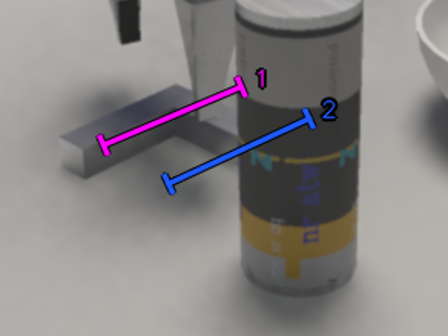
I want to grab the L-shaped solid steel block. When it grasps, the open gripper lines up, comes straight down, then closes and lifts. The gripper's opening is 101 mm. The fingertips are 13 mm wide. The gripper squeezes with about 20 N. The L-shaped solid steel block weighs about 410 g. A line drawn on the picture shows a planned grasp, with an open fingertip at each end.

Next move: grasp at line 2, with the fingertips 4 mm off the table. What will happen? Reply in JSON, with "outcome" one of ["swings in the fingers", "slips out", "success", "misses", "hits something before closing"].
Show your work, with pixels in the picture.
Open fingertips: (168, 183) and (309, 118)
Way in: clear.
The fingers overlap it by 14 mm from their tips.
Width at the pads: 20 mm
Once gripped, the pads press on it head-on.
Weight: about 410 g
Center of mass: (169, 130), 43 mm horizontally from the middle of where it's gripped
The pads can hold that.
Answer: {"outcome": "success"}
